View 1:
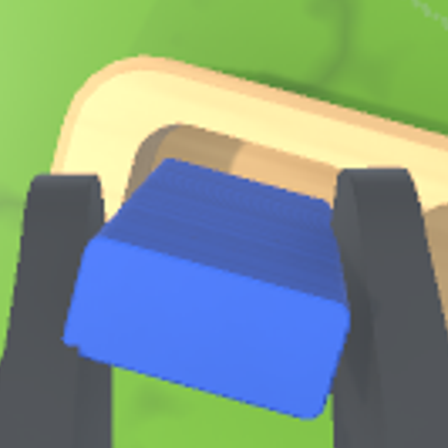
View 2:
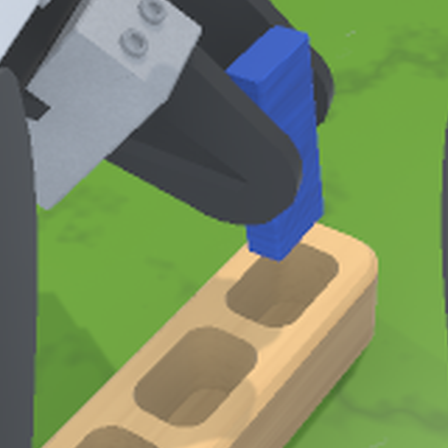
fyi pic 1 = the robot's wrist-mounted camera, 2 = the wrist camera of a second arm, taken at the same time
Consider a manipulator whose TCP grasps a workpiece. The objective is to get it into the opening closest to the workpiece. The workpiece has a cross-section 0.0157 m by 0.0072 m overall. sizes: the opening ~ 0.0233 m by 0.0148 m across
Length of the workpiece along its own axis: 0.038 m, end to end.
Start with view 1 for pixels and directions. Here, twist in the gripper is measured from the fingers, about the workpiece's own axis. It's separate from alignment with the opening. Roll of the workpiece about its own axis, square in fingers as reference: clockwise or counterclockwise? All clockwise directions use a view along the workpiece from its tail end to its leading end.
clockwise
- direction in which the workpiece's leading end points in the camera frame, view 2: [0.12, 0.79, 0.60]
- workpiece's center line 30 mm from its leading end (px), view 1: (214, 296)
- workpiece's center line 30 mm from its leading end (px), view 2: (271, 94)
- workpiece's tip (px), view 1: (237, 218)
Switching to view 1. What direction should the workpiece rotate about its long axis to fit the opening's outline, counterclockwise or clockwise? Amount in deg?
0°
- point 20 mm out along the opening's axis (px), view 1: (221, 234)
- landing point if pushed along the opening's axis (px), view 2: (286, 286)
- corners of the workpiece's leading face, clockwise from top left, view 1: (161, 154), (335, 202), (312, 280), (141, 233)
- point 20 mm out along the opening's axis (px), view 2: (283, 199)
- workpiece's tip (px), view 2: (286, 231)
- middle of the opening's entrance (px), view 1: (238, 216)
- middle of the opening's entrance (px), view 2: (282, 282)
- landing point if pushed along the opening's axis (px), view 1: (246, 207)
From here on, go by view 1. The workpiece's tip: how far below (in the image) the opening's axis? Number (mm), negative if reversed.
-0.9
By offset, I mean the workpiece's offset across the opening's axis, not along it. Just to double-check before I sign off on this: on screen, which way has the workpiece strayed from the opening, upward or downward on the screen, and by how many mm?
Upward, 0.9 mm
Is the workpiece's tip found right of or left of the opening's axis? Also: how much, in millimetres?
right, 0.8 mm
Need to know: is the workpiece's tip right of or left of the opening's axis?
right
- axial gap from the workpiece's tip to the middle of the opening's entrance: 13.5 mm
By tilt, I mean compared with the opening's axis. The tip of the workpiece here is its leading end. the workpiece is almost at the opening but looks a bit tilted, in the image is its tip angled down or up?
its tip is angled up.
